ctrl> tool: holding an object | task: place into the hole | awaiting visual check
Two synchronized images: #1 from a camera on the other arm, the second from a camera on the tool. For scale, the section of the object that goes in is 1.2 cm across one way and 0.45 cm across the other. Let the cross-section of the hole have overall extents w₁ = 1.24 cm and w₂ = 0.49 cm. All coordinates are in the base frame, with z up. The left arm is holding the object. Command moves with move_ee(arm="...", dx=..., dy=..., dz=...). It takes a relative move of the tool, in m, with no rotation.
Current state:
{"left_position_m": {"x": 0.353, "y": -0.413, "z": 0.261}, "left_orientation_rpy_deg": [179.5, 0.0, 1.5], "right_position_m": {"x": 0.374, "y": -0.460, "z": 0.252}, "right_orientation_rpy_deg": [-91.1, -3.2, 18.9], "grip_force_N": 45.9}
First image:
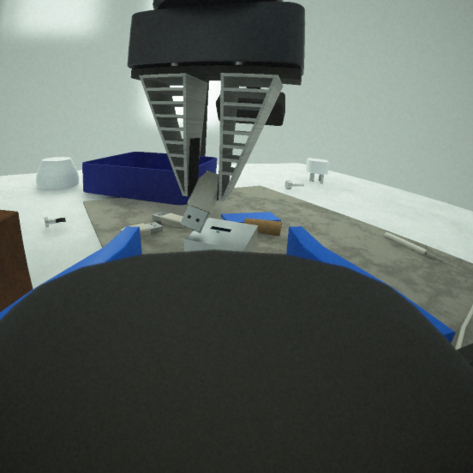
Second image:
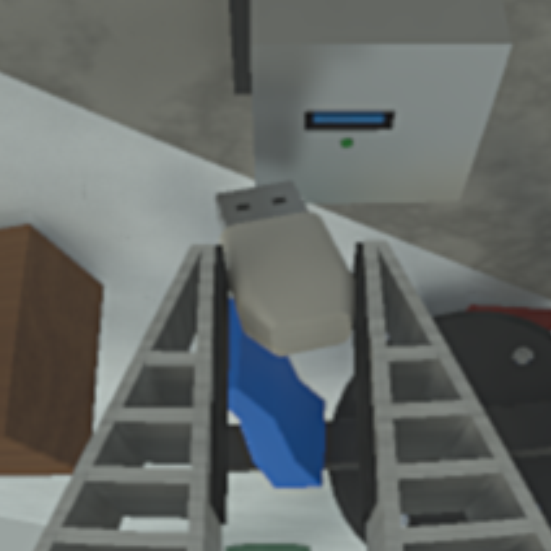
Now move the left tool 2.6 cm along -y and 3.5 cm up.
move_ee(arm="left", dx=0.000, dy=-0.026, dz=0.035)
